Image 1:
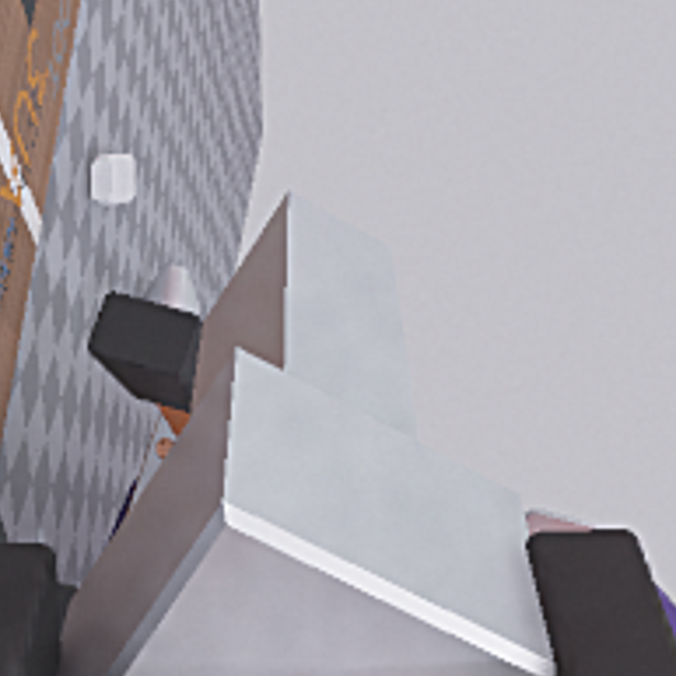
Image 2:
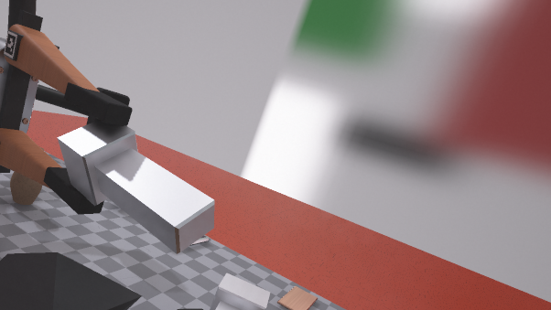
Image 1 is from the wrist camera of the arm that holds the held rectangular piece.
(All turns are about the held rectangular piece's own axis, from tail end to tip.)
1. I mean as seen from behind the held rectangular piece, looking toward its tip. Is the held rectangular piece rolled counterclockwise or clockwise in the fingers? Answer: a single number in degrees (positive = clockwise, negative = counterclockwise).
30.8
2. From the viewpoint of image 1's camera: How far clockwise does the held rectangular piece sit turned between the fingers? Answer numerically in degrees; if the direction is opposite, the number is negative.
30.8
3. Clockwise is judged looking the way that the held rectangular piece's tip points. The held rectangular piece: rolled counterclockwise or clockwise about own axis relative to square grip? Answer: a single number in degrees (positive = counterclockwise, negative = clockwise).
-30.8
